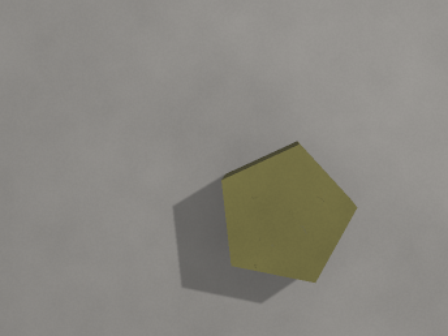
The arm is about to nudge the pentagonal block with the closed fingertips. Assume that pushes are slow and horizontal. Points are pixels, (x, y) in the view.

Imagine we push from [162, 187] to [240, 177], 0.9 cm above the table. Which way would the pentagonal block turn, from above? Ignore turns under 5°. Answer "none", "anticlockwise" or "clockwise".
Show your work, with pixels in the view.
In the view, it goes mostly right.
The center of mass is at [284, 211].
The push's line passes above the center of mass.
Pushing right, above the center of mass, turns it clockwise.
Answer: clockwise
